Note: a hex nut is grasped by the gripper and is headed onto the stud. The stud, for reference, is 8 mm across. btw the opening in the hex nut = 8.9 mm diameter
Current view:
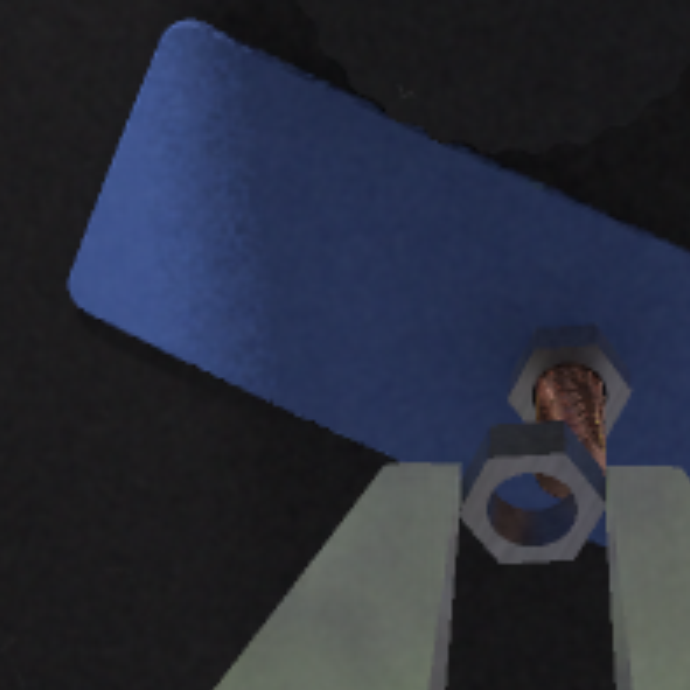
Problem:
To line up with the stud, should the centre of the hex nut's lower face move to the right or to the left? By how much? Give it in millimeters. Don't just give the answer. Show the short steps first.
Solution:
Leading end at [532, 474], stud at [570, 469]
Gap along the axis ≈ 3.4 mm
Pushed straight on, it lands at [533, 459]
Its miss has a component of 37.2 px to the left
Scale that way ≈ 9.48 px/mm
Offset = 37.2 / 9.48 = 3.9 mm
So: right, 3.9 mm

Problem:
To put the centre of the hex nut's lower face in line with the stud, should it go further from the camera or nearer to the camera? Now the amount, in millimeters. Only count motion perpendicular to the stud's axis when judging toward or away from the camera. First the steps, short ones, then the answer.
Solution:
Leading end at [532, 474], stud at [570, 469]
Gap along the axis ≈ 3.4 mm
Pushed straight on, it lands at [533, 459]
Its miss has a component of 9.9 px nearer to the camera
Scale that way ≈ 8.21 px/mm
Offset = 9.9 / 8.21 = 1.2 mm
So: further, 1.2 mm
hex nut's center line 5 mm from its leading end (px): [532, 500]
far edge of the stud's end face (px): [569, 500]
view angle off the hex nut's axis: 32°
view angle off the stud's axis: 29°
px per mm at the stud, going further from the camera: 8.2
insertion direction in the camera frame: [0.02, -0.19, 0.98]
